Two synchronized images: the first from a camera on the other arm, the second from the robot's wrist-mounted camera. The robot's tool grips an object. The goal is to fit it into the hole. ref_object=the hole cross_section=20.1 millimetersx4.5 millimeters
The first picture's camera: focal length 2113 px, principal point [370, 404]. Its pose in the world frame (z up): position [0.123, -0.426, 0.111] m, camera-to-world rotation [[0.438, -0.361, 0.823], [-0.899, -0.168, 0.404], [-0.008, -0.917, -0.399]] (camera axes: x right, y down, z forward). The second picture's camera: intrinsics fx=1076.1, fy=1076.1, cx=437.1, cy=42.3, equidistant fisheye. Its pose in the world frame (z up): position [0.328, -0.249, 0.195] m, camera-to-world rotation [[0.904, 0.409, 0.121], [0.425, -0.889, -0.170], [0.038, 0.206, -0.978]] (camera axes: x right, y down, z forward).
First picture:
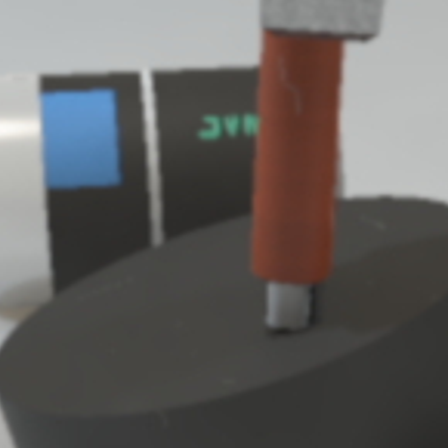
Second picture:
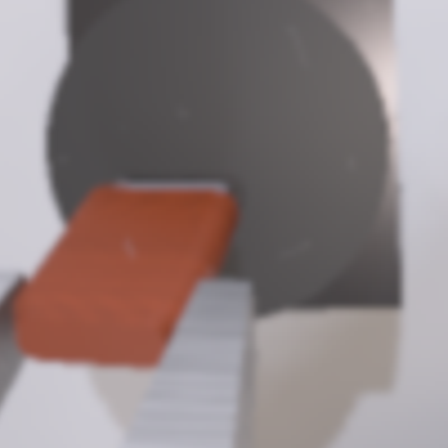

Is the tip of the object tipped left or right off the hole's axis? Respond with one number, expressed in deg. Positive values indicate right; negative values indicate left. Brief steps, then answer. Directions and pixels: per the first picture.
Tip at [291, 294]
20 mm back along its center line: [300, 124]
If it were straight, that would be at [240, 128]
The difference has a component of 57.7 px right
At about 9.2 px/mm, that's 57.7 / 9.2 = 6.3 mm
Its rear end leans asin(6.3 / 20) = 18° that way, so its tip points left
Answer: -18
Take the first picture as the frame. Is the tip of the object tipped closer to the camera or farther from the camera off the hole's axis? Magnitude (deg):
5° farther
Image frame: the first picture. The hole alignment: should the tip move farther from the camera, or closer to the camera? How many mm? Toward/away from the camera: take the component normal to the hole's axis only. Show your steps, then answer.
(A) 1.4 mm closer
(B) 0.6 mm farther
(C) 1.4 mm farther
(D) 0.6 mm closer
The first picture: tip at [291, 294], hole at [295, 298]
The second picture: tip at [170, 194], hole at [180, 195]
Let g be the gap along the axis, d the offset away from the first picture's camera, and s the offset to the right in the first picture
s ≈ -0.4 mm
In the first picture it looks 0.5 mm out along the axis: 0.94 g + 0.33 d = 0.5
In the second picture it looks 1.4 mm out along the axis: 0.23 g - 0.94 d + 0.26 s = 1.4
Solving: g = 1.0 mm, d = -1.4 mm
Answer: C
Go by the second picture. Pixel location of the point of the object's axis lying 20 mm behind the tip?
[141, 248]
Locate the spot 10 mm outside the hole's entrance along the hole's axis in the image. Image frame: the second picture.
[167, 201]
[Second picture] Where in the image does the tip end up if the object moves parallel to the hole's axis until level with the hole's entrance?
[172, 194]
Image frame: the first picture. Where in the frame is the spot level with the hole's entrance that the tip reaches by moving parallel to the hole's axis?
[293, 302]
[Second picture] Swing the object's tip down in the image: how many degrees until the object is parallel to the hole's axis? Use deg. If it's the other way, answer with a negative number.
+19
